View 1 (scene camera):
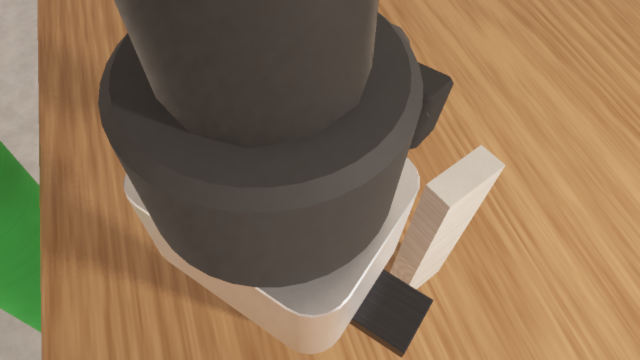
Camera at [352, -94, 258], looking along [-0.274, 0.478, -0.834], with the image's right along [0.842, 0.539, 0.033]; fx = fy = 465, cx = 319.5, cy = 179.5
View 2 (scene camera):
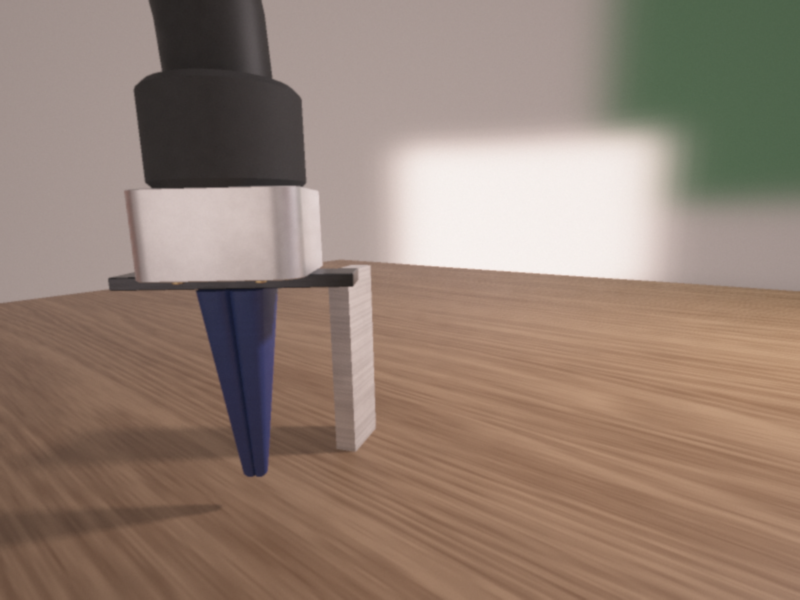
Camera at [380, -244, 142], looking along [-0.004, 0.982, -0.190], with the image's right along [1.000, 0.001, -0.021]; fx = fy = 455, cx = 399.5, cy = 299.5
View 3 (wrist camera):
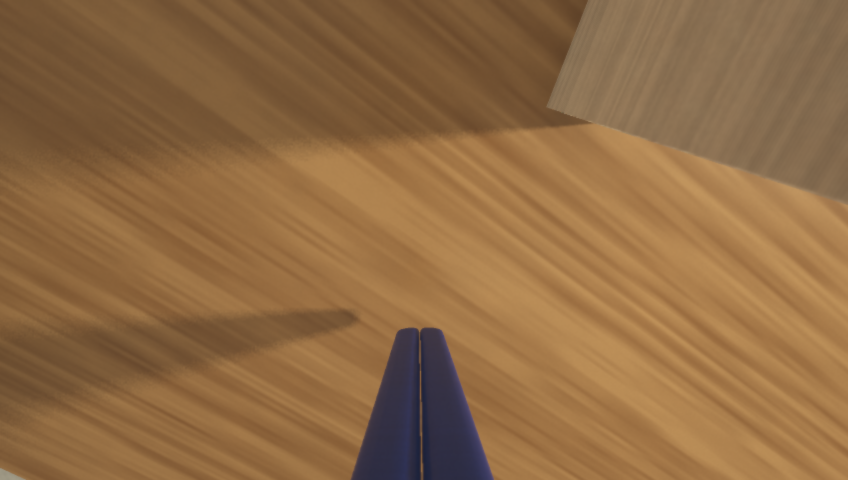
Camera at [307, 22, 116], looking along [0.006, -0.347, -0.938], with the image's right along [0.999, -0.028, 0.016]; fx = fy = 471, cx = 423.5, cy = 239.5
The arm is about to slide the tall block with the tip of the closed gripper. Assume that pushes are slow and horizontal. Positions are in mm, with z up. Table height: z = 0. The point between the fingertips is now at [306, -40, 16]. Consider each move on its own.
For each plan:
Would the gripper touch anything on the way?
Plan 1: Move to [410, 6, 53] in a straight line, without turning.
No
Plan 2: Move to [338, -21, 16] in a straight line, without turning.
No
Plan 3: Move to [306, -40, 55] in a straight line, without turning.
No
